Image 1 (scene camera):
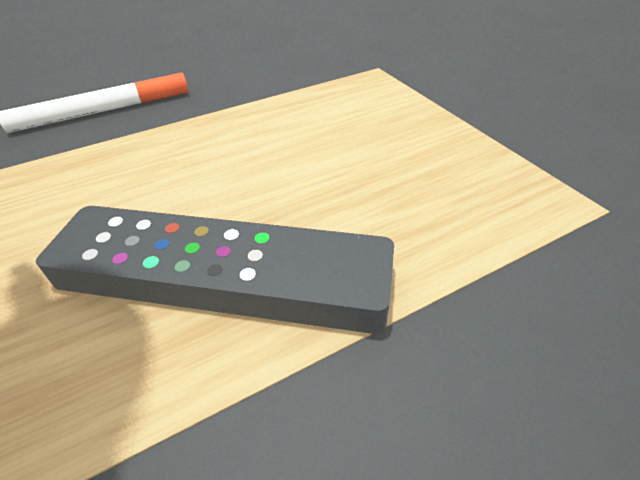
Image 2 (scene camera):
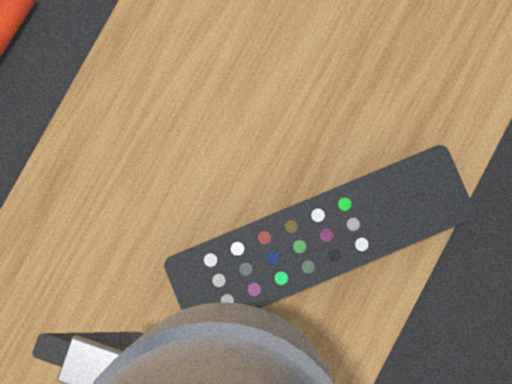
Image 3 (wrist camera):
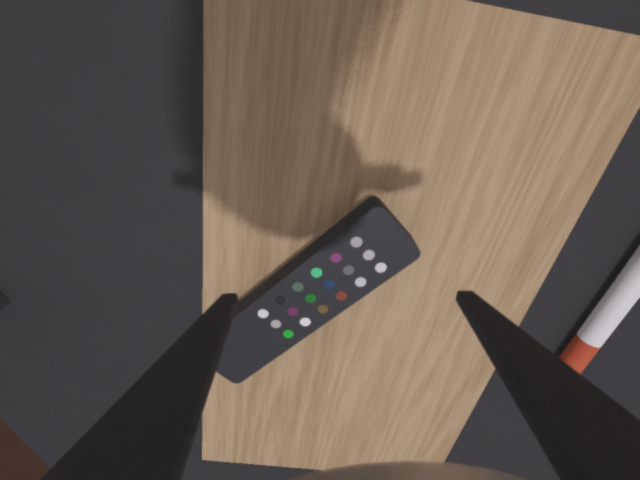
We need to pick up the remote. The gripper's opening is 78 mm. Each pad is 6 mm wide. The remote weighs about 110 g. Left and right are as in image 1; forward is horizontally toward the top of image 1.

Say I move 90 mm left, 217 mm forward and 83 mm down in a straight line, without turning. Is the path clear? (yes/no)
yes
